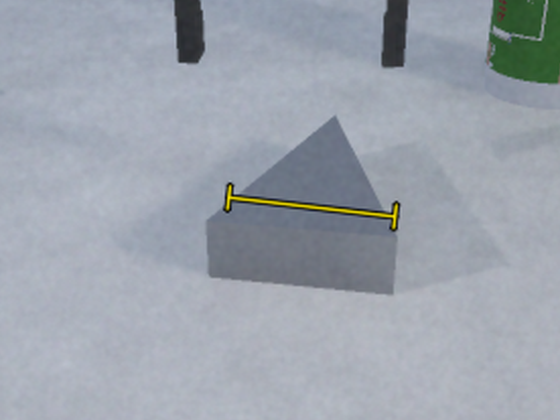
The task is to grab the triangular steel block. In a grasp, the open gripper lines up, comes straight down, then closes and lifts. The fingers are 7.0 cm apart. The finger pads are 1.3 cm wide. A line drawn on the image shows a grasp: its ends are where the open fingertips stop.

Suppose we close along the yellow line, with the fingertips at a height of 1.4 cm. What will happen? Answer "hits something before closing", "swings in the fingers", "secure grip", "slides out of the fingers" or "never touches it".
secure grip
